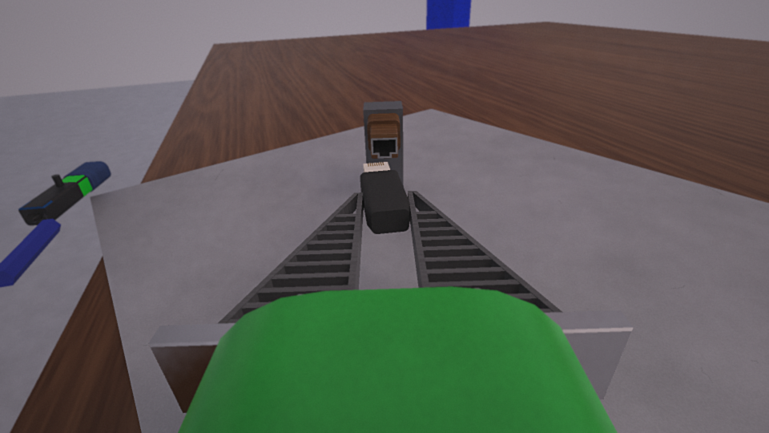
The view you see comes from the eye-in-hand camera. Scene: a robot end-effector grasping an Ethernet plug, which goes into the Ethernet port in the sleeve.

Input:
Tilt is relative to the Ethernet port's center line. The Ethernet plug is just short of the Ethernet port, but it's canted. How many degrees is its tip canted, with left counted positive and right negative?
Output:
+7°

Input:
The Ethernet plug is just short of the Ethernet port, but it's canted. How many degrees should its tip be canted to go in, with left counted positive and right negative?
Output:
-7°

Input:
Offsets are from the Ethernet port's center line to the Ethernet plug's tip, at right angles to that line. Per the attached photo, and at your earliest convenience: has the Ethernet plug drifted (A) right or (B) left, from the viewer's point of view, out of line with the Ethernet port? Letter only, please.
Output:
B

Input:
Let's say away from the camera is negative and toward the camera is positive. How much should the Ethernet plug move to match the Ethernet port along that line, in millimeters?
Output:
+0.9 mm

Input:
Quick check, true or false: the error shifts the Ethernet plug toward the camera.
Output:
False
